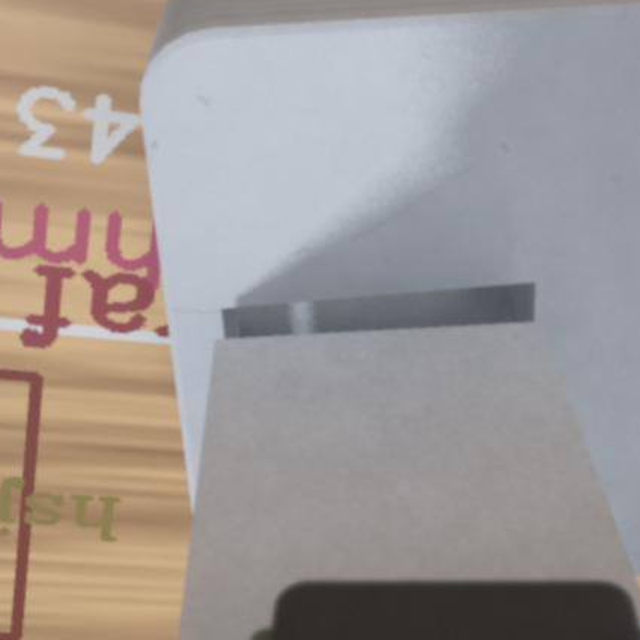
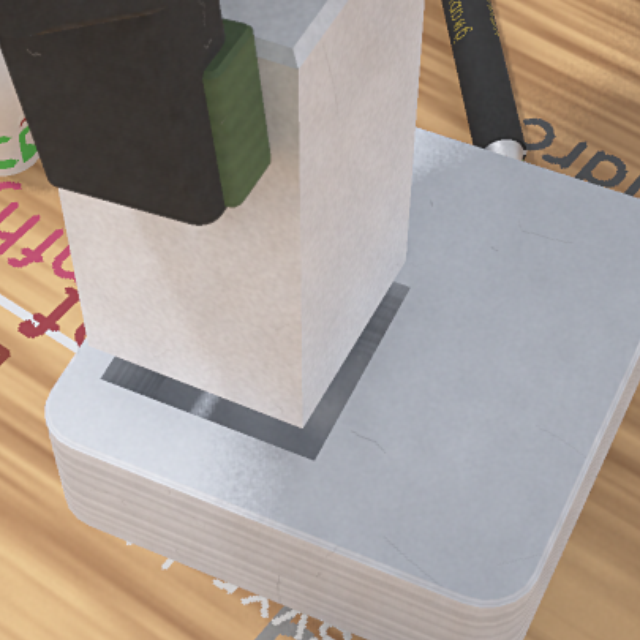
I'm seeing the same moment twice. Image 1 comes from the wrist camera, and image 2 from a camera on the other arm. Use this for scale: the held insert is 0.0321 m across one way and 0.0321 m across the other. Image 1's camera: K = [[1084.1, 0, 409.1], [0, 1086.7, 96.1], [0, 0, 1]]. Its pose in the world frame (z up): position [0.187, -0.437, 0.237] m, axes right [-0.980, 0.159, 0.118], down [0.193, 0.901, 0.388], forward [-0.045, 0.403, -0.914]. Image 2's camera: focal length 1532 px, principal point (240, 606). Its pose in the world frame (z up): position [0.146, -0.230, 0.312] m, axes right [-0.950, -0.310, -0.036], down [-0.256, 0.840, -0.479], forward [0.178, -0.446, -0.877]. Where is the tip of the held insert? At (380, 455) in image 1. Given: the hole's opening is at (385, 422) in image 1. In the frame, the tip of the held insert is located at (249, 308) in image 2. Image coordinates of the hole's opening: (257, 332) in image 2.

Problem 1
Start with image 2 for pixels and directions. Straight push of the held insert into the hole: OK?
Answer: No. Tilt the held insert's rear end 2.1° nearer to the camera, pivoting on its tip. Shift the held insert 1 mm to the right. Then push it straight in.
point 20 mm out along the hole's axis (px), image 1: (406, 566)
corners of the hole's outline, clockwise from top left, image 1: (221, 308), (535, 282), (528, 521), (246, 551)
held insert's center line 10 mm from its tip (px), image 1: (387, 524)
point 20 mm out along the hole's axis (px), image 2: (253, 233)
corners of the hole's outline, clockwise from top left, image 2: (205, 216), (410, 287), (314, 461), (99, 379)
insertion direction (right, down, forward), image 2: [0.04, 0.48, 0.88]
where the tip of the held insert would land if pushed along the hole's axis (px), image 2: (250, 331)
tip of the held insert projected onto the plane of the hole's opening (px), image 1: (376, 424)
